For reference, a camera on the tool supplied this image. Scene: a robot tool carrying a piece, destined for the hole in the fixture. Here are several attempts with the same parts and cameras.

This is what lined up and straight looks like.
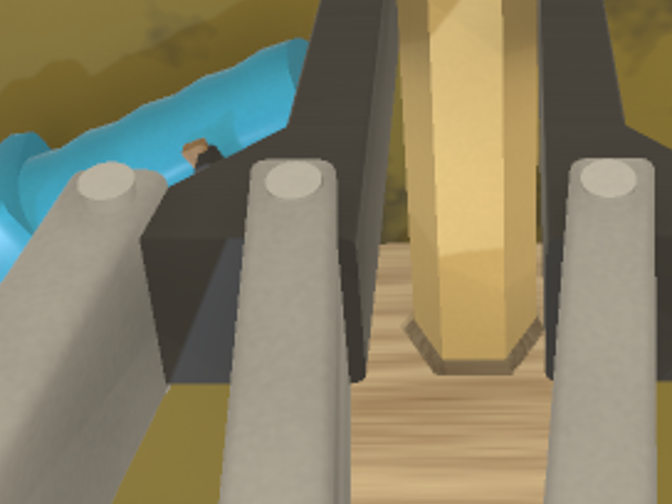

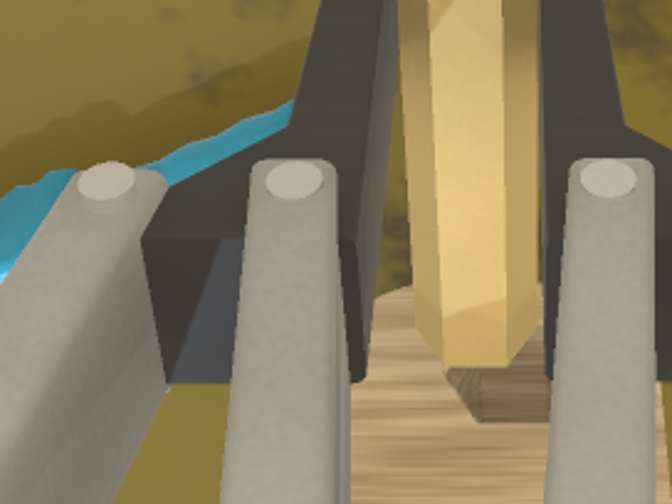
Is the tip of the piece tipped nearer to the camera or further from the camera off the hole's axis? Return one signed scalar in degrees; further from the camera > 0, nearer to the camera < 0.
-5

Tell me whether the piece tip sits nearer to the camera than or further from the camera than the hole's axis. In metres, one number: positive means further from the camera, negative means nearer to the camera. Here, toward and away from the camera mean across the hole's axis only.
0.000

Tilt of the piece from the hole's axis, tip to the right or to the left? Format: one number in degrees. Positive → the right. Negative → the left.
0

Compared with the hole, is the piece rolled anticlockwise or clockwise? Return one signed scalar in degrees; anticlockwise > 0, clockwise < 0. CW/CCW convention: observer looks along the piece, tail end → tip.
0
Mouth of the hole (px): (514, 370)
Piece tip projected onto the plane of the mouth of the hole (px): (477, 369)
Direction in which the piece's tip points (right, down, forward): [0.00, 0.85, 0.53]

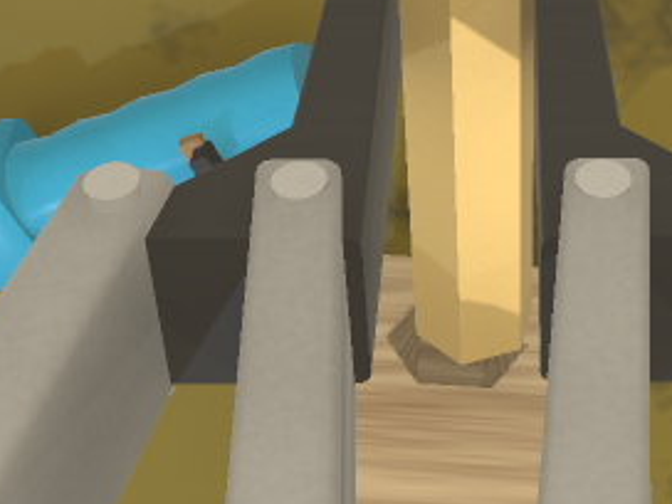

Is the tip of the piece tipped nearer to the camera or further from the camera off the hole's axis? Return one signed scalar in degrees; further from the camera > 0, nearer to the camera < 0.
3

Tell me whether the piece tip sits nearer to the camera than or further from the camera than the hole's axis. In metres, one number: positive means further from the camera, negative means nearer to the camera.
-0.001

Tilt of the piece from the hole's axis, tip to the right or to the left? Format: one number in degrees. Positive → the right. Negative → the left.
5

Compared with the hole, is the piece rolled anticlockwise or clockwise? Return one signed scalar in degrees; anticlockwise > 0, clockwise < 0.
19
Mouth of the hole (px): (456, 338)
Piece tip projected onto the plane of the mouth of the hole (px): (472, 342)
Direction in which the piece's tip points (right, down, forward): [0.00, 0.83, 0.56]

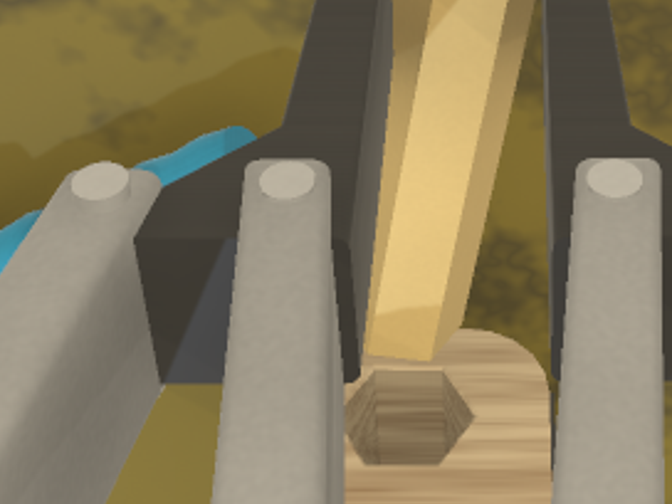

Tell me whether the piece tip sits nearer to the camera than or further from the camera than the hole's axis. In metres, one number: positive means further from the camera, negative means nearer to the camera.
0.004

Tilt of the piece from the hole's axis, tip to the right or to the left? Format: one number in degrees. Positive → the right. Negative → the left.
-10

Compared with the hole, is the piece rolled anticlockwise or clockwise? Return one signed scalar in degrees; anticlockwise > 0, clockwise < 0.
1
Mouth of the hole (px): (405, 413)
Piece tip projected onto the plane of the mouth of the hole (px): (403, 392)
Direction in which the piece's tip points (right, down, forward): [-0.18, 0.82, 0.54]

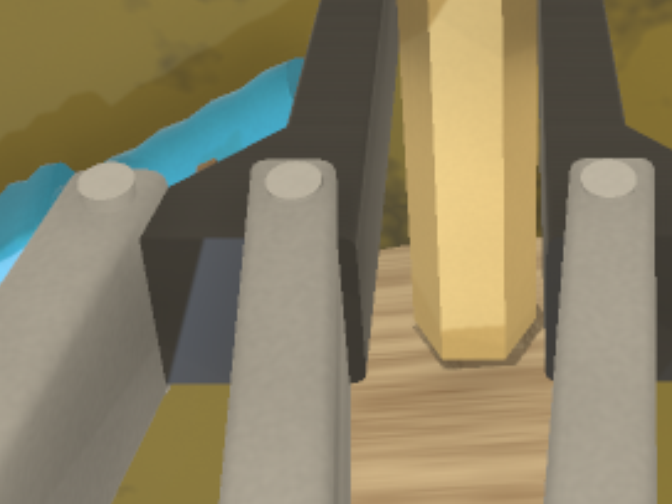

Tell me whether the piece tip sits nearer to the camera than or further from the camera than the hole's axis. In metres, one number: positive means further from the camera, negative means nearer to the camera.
-0.007

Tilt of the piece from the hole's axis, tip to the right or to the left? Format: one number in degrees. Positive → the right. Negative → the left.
-5

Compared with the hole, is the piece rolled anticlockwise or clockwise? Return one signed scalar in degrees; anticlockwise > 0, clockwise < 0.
0
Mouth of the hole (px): (481, 319)
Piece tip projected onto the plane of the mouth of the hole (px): (480, 363)
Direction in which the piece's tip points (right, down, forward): [0.00, 0.83, 0.56]

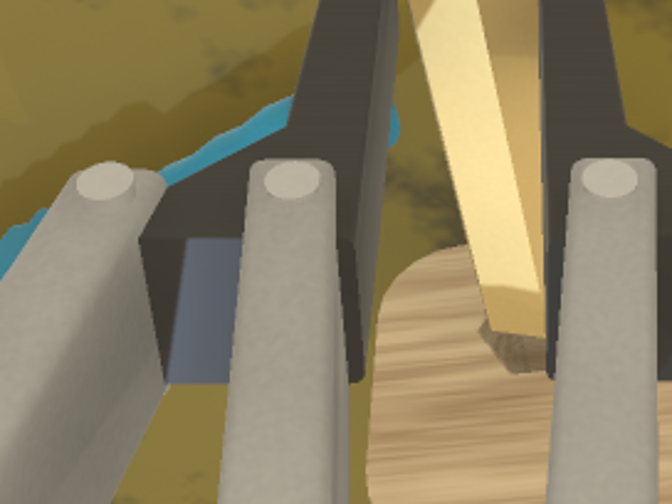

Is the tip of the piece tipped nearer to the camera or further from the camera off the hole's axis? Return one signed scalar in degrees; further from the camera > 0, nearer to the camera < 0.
1

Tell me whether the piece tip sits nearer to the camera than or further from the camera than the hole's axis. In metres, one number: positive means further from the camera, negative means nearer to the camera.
-0.002

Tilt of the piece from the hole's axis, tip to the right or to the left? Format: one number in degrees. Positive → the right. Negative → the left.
1

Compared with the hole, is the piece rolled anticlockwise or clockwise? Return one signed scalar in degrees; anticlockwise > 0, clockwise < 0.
-17
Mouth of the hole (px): (544, 320)
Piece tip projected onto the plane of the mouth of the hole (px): (543, 335)
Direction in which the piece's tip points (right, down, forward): [0.14, 0.78, 0.61]
